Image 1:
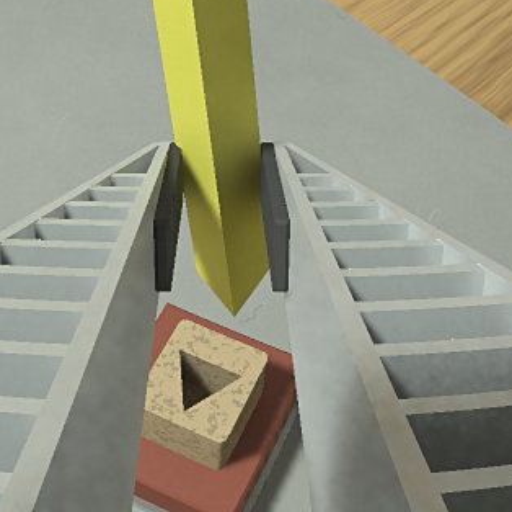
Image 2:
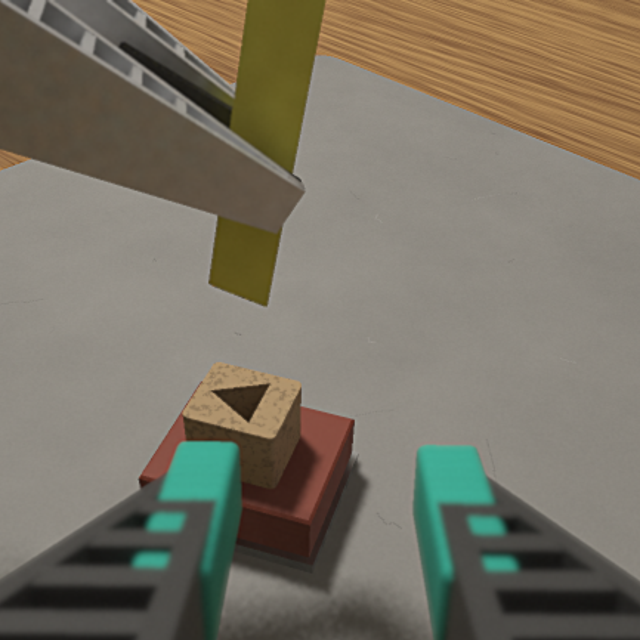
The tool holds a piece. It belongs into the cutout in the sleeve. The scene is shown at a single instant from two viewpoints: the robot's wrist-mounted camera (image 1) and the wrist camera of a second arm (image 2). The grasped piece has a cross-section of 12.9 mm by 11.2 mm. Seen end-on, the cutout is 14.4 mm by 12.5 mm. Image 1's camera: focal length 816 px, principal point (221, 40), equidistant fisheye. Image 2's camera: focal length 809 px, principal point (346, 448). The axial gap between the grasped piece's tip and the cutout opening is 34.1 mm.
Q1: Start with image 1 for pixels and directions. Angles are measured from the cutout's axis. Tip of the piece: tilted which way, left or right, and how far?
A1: 7° to the right
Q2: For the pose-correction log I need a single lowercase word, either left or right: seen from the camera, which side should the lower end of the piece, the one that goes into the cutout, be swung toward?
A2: left
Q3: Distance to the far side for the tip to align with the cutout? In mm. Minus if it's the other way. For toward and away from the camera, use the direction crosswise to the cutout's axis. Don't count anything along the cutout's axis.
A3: -2
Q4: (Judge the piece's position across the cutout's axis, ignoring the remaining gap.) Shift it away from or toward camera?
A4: Toward
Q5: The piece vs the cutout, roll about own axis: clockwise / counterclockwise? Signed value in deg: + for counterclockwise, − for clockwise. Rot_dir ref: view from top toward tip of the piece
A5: 25
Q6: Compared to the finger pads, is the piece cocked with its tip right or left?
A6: right
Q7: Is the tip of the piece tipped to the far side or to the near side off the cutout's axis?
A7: near side
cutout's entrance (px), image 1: (201, 378)
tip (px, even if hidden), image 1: (234, 286)
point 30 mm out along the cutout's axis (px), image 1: (202, 305)
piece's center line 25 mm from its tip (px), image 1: (219, 173)
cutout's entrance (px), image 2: (243, 398)
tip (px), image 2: (245, 290)
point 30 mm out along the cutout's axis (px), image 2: (237, 292)
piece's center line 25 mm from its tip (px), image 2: (266, 167)
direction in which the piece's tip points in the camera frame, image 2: [-0.23, 0.77, 0.59]
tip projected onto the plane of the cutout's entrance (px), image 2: (250, 413)
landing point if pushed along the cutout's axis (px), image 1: (228, 373)
